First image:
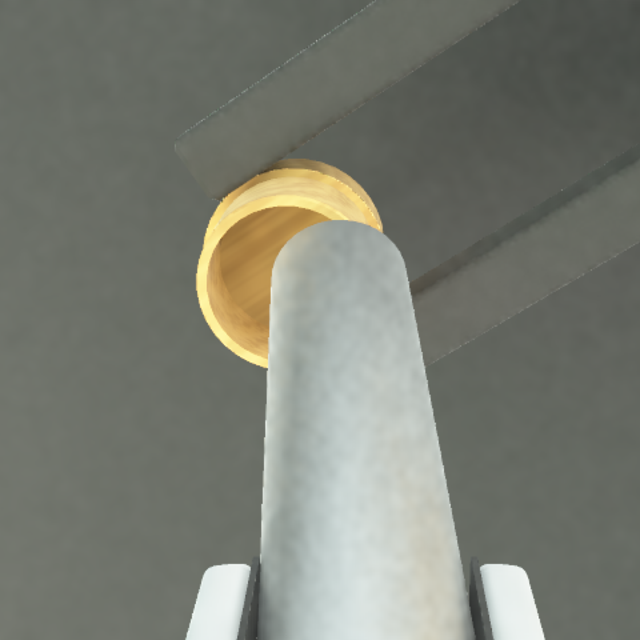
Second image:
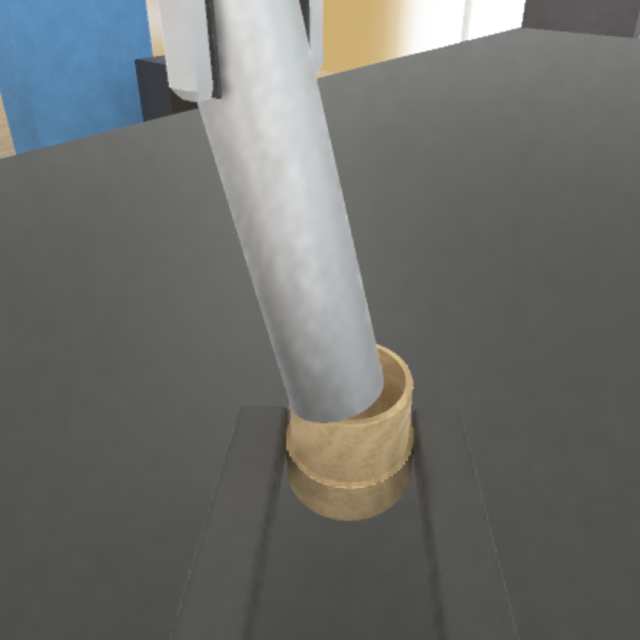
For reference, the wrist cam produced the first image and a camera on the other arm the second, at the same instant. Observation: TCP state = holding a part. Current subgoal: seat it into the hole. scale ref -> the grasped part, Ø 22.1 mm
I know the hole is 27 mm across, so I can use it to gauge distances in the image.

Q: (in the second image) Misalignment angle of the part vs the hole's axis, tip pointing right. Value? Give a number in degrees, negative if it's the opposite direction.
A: 13
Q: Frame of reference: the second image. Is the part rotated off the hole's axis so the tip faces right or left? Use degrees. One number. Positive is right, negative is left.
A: 13
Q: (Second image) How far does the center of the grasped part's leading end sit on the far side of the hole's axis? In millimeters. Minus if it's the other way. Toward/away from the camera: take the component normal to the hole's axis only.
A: -8.3
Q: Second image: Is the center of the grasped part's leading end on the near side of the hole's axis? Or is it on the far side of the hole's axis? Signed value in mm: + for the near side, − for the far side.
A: 8.3
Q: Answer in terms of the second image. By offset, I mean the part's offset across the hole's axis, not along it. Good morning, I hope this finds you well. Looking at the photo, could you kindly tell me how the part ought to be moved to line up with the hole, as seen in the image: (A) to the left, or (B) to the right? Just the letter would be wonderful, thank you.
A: B
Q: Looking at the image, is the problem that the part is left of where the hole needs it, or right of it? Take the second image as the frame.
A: It's left of it.
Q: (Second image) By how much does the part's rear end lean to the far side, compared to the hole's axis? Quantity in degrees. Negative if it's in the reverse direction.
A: 5
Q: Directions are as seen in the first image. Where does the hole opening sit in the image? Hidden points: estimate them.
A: (287, 285)
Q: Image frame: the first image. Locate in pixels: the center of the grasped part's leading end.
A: (339, 281)
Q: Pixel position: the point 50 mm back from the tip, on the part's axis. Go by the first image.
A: (353, 474)
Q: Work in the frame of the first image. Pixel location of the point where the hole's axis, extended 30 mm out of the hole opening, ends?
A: (272, 341)
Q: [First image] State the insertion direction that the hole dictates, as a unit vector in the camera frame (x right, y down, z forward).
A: [0.00, -0.29, 0.96]
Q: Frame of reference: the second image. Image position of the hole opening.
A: (351, 378)
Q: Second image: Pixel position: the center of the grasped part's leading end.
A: (336, 388)
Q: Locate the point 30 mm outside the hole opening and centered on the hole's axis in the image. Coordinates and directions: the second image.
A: (353, 273)
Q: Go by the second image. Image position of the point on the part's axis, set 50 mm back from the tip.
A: (282, 182)
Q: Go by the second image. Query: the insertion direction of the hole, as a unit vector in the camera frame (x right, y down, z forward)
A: [-0.03, 0.90, 0.44]
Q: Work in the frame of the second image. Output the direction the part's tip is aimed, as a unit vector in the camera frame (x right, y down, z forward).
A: [0.19, 0.91, 0.36]
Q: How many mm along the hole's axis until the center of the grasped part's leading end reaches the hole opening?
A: 4.5 mm
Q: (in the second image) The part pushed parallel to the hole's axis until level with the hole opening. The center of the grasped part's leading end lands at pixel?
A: (336, 402)
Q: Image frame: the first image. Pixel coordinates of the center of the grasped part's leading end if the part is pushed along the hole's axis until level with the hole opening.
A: (339, 274)
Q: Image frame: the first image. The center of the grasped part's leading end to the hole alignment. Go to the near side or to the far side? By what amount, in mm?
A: Far side, 3.5 mm
